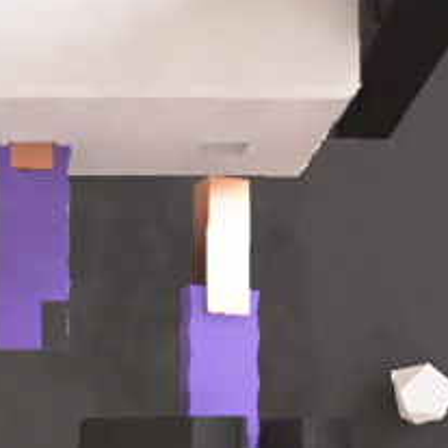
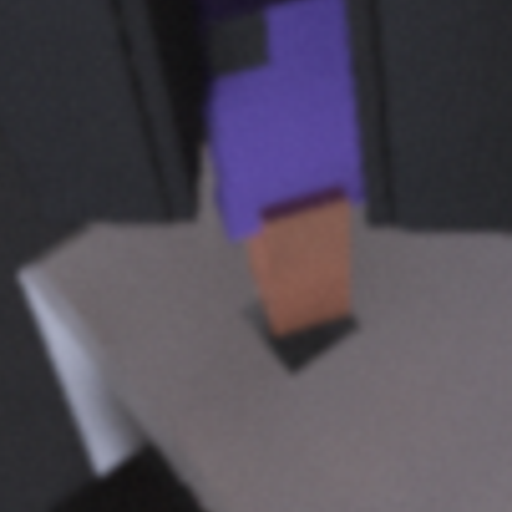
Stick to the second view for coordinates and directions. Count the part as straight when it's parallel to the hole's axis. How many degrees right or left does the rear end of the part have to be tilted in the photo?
2° left.
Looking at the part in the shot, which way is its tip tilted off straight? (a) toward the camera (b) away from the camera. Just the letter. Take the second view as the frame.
b
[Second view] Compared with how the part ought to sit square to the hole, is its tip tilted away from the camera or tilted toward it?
Away from the camera
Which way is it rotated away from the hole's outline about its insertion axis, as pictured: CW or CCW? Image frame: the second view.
CW
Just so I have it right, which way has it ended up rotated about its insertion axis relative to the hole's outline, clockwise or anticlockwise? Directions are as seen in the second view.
Clockwise
